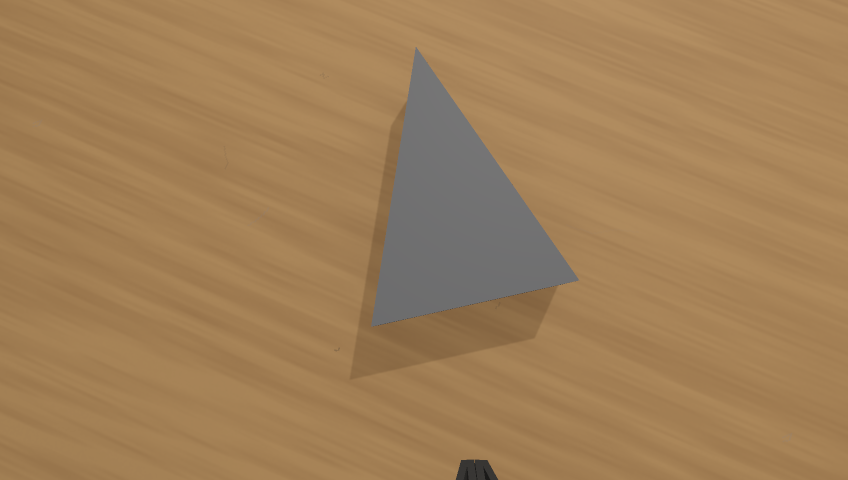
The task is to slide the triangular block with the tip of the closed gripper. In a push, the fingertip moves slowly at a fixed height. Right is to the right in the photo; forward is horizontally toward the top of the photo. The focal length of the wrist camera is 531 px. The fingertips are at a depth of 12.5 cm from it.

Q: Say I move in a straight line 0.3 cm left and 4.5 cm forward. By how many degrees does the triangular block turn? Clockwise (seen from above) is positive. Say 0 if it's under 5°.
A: 0
